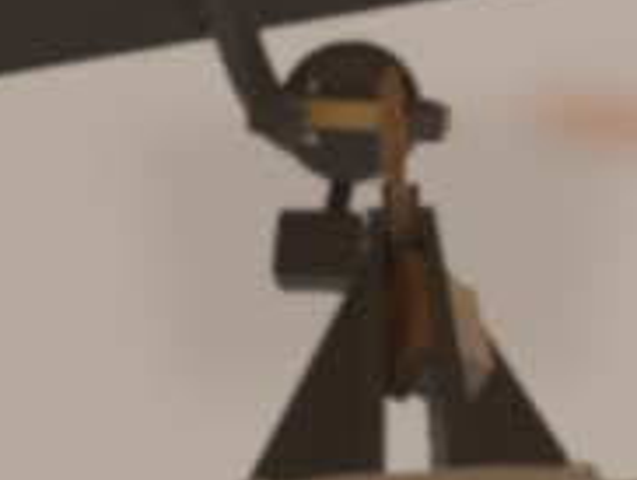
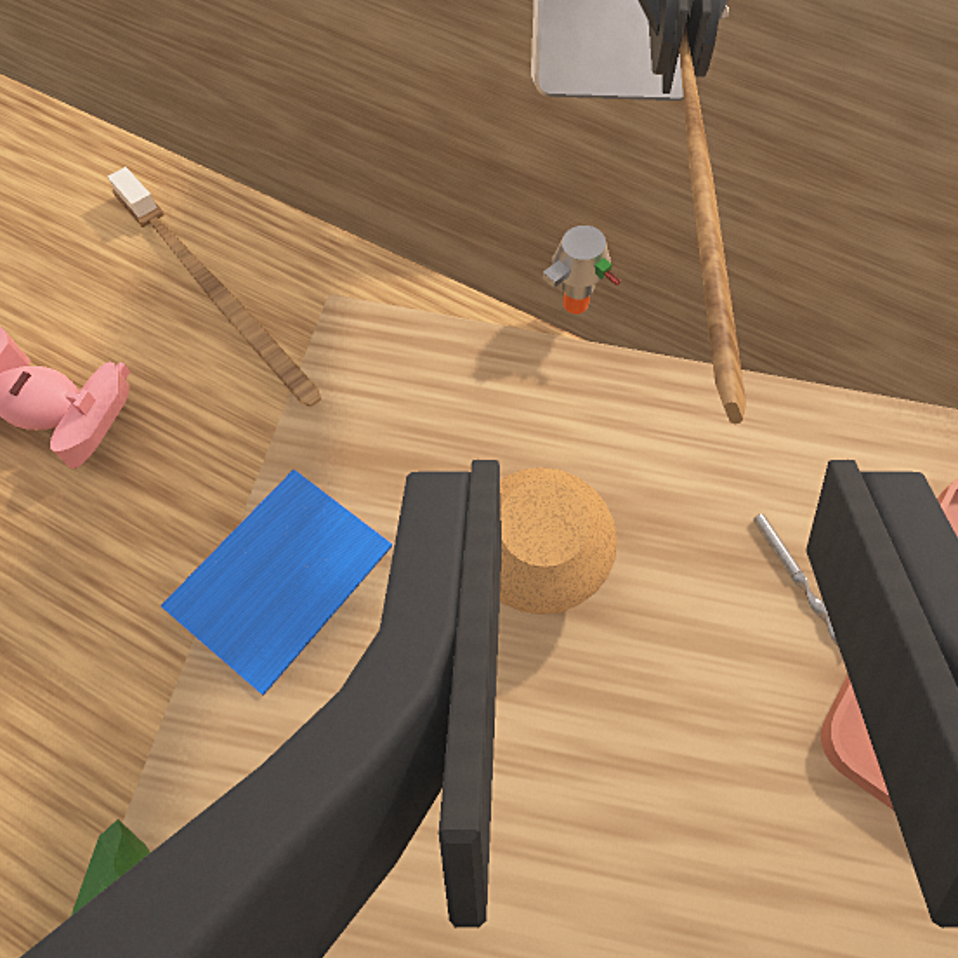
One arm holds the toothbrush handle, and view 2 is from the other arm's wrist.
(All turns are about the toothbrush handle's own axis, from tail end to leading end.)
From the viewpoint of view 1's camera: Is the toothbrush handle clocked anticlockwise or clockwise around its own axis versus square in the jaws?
Clockwise
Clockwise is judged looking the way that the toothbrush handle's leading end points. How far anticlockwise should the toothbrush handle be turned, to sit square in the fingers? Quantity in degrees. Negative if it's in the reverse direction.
+26.0
